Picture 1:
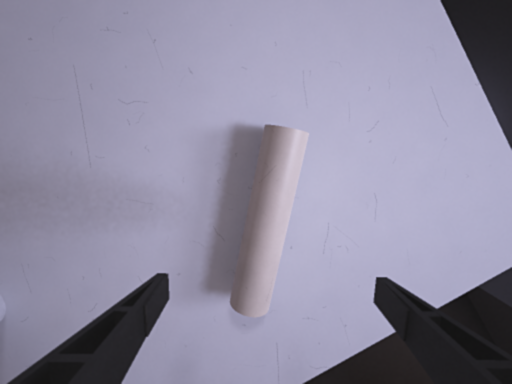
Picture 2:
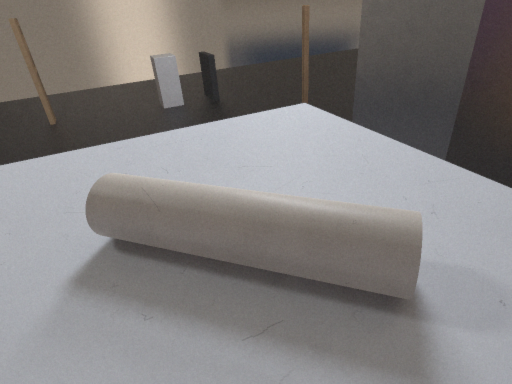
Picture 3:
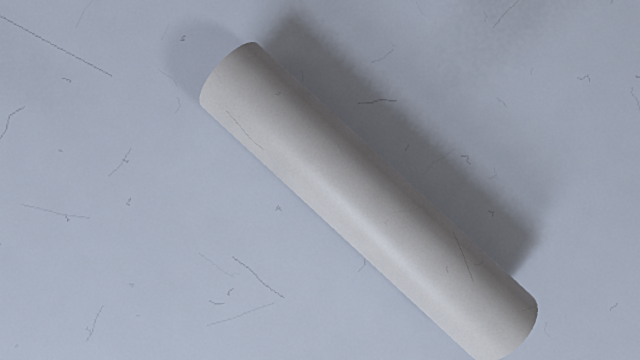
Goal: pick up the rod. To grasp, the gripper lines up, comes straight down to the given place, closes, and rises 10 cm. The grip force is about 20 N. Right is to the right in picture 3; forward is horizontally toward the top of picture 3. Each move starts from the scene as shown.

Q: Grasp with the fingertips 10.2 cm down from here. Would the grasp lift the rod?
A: No

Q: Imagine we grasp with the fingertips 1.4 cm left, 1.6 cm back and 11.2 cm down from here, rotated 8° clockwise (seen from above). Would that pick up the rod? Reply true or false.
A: true

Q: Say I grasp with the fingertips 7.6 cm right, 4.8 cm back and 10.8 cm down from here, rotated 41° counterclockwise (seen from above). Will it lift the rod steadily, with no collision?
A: No.

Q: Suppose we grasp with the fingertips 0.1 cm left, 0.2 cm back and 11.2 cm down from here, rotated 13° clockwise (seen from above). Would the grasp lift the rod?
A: Yes.

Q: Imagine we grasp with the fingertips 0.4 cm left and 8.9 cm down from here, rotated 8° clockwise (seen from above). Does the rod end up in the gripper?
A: No

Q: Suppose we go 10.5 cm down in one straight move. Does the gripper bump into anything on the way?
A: No.

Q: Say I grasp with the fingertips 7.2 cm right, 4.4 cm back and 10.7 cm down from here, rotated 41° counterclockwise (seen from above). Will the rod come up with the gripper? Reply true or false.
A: false

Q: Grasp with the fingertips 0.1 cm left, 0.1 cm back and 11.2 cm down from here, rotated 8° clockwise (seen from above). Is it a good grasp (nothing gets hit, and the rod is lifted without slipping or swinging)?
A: Yes

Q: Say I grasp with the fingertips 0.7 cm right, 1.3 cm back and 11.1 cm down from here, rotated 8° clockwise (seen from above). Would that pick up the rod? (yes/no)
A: yes
